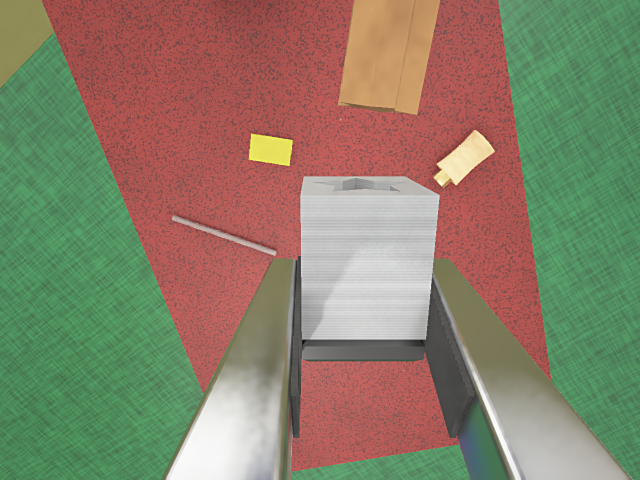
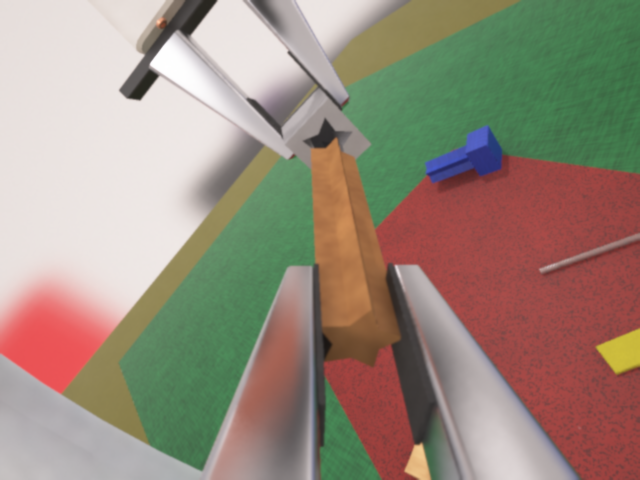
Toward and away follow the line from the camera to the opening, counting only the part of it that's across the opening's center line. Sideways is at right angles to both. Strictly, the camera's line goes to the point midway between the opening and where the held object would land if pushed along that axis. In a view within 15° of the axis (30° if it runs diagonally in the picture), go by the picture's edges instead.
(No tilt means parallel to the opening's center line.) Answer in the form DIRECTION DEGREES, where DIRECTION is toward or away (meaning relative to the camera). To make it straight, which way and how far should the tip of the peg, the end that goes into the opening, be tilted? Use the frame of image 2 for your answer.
away 2.5
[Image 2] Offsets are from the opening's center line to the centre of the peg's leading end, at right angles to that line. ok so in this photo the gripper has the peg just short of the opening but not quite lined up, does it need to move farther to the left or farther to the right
farther to the right
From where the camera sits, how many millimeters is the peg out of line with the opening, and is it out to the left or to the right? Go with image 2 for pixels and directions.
1.9 mm, to the left
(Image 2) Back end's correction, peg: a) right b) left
a
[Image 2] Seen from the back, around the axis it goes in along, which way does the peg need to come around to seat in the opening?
Counterclockwise
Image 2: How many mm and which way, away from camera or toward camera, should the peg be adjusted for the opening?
0.7 mm toward the camera.
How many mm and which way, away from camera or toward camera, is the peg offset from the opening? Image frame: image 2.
0.7 mm away from the camera.
